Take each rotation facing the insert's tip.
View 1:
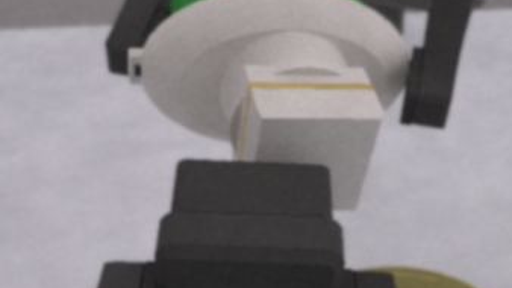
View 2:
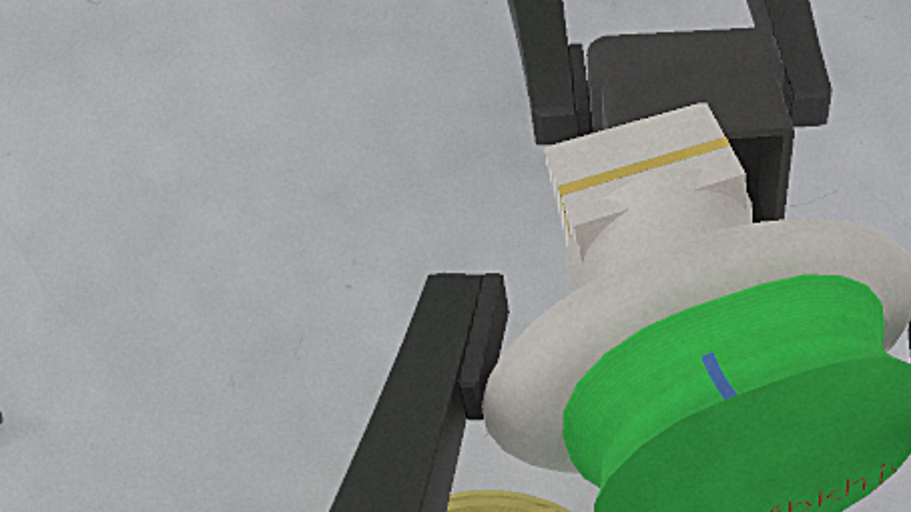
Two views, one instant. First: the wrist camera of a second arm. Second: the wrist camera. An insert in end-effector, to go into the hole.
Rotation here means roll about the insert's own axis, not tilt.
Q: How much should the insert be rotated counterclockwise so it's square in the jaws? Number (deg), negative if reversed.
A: 5

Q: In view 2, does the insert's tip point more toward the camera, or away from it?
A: Away
